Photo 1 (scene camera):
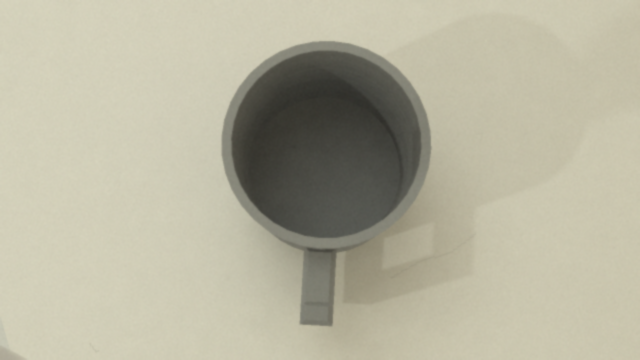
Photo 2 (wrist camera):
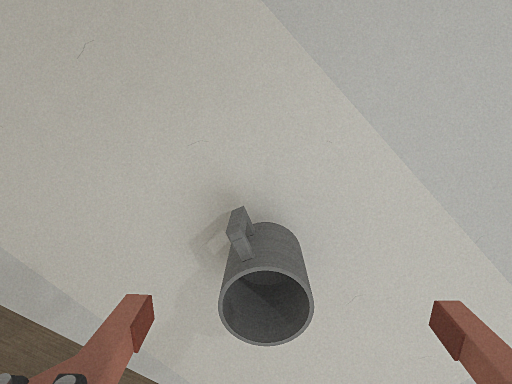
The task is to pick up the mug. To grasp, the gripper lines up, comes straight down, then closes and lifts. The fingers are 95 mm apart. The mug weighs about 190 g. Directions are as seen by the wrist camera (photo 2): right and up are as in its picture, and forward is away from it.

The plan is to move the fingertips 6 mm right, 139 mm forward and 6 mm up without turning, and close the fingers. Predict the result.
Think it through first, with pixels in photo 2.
Open fingertips: (220, 233) and (336, 235)
Their height above the table: 49 mm
Way in: clear.
The fingers overlap it by 19 mm from their tips.
Width at the pads: 11 mm
Once gripped, the pads press on it head-on.
Weight: about 190 g
Center of mass: (262, 268), 48 mm horizontally from the middle of where it's gripped
The pads can hold that.
Answer: It's held firmly, and lifts cleanly.

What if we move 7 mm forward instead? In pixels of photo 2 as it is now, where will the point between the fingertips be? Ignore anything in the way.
(288, 302)

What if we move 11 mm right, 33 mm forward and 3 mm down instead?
(305, 287)

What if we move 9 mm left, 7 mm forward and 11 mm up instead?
(263, 272)

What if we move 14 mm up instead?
(289, 267)
